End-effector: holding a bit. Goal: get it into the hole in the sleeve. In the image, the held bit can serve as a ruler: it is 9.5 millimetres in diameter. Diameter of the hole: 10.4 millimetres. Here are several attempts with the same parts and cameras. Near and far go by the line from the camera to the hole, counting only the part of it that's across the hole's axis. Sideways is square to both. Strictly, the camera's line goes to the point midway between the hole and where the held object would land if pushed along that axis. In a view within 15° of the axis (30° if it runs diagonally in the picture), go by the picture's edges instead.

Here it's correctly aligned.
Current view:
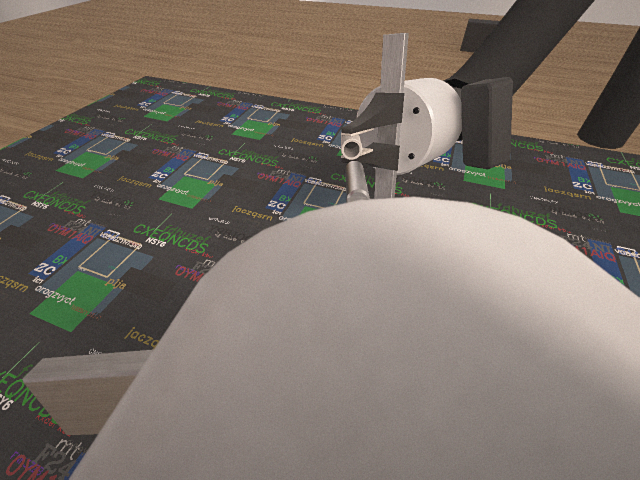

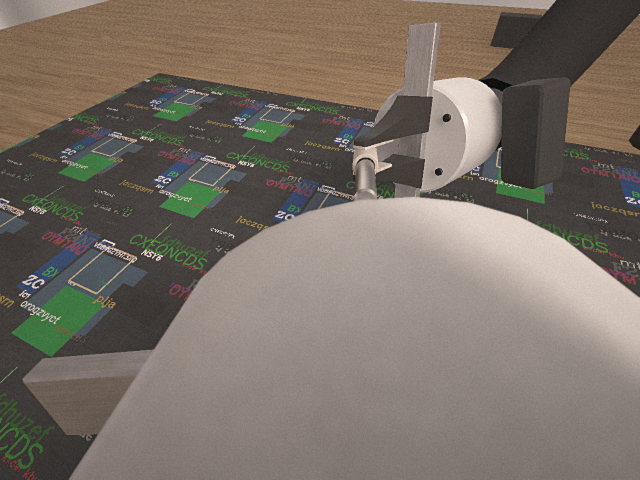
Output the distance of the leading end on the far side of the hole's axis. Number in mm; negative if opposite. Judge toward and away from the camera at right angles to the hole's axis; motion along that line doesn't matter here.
0.0
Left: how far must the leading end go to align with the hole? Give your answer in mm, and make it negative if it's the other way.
0.0
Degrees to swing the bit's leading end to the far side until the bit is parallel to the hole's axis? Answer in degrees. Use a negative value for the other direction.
0
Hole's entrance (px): (365, 166)
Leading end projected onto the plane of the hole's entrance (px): (365, 166)

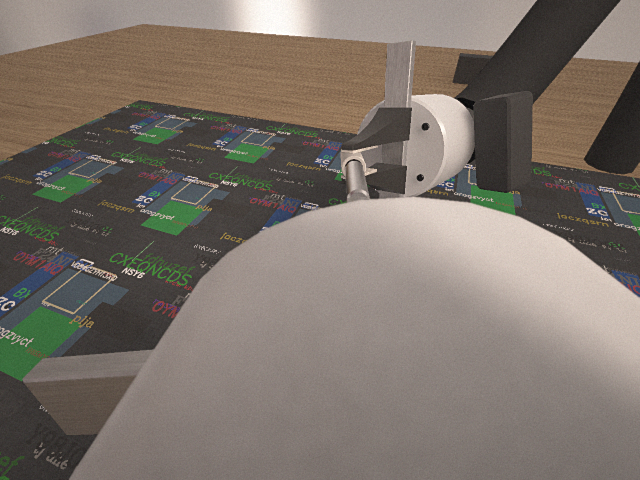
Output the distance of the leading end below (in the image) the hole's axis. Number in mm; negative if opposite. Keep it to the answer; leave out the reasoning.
-1.4
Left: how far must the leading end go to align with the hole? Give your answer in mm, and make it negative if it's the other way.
-0.3
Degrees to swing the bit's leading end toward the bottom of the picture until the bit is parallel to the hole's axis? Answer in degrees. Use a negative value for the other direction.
4
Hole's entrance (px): (353, 168)
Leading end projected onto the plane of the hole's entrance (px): (353, 165)

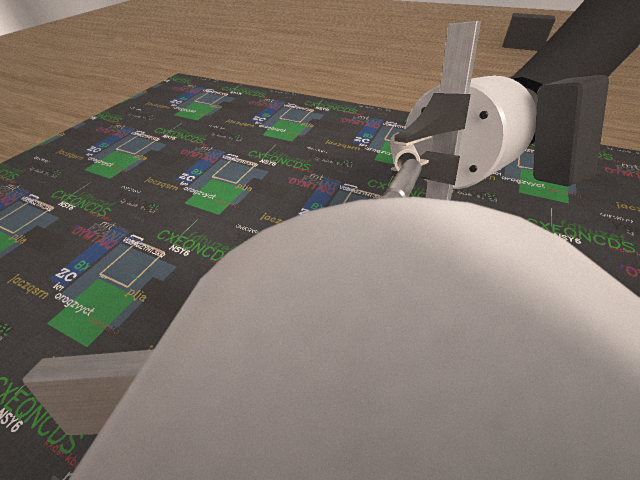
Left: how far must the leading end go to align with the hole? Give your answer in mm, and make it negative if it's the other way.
1.4
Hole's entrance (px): (406, 162)
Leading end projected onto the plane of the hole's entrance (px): (409, 161)

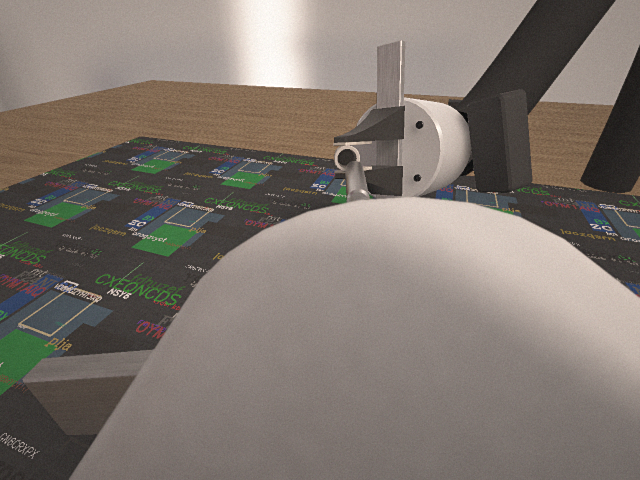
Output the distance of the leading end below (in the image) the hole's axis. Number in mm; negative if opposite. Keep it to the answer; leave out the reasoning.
5.3
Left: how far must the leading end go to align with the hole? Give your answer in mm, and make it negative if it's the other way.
3.9
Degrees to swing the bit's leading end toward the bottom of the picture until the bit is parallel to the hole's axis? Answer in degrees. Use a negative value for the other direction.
12
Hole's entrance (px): (347, 158)
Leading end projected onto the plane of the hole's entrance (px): (353, 168)

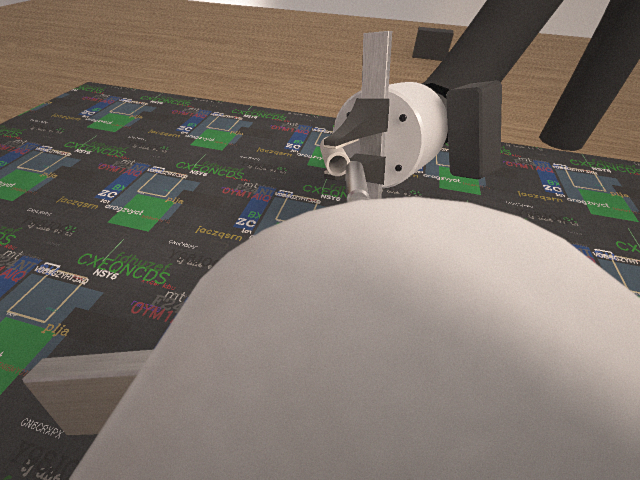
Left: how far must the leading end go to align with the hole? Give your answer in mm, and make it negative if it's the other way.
6.6
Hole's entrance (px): (338, 164)
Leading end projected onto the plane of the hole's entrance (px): (351, 164)

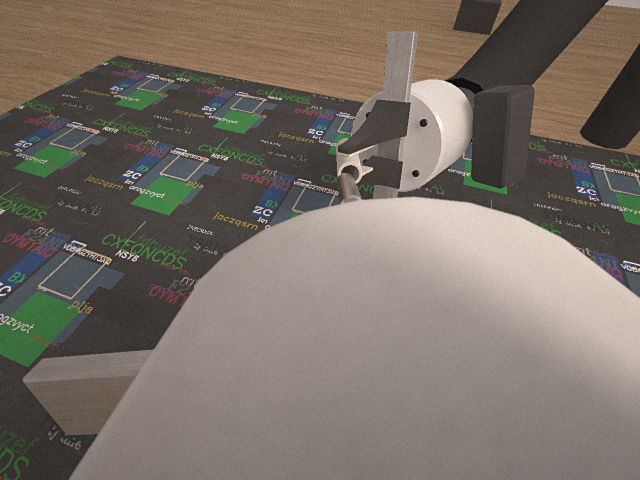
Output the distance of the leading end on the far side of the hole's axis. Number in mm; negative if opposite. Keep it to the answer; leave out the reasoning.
1.3
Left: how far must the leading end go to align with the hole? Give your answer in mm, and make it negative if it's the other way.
-3.0
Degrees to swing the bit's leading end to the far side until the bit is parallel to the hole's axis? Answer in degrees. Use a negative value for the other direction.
-8
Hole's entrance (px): (349, 174)
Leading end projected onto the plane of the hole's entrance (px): (344, 177)

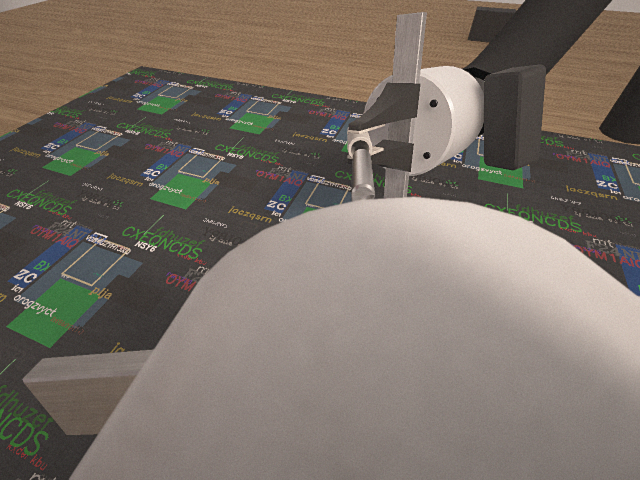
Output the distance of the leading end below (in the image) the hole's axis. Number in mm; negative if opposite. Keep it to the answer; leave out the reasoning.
0.1
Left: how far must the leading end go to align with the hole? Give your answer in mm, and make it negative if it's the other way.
0.1
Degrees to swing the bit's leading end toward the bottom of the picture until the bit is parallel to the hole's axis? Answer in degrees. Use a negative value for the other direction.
4
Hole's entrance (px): (360, 149)
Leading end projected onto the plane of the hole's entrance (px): (360, 149)
